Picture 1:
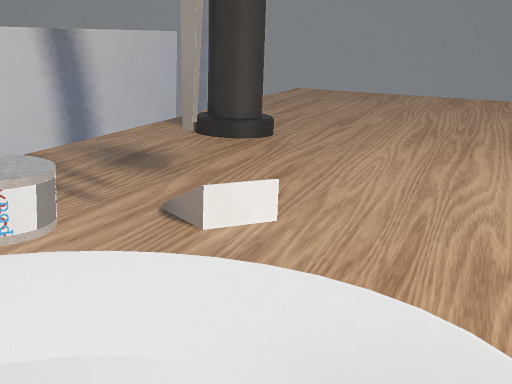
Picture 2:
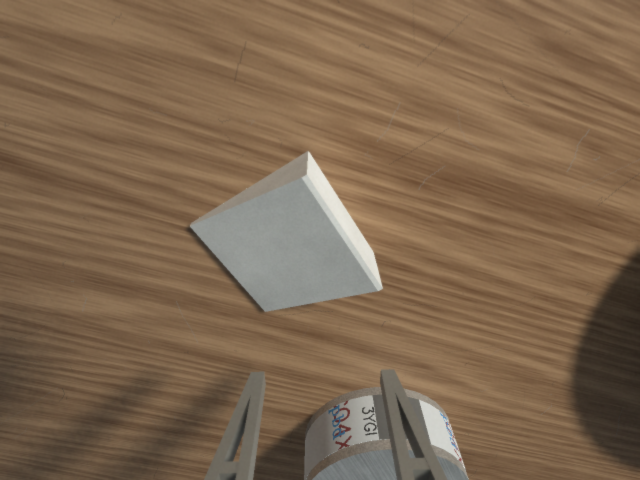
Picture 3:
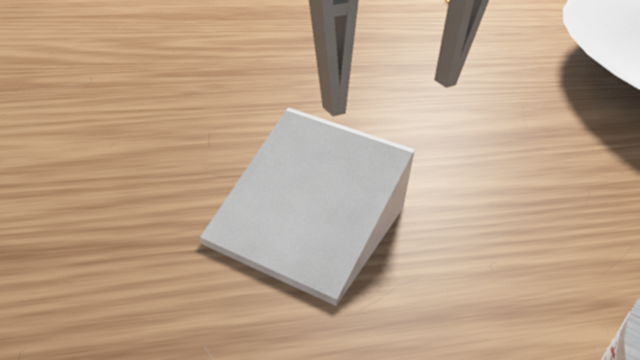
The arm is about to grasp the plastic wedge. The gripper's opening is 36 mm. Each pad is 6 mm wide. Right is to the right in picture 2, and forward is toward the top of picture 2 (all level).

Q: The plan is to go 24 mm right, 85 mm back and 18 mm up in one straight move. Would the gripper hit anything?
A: No.
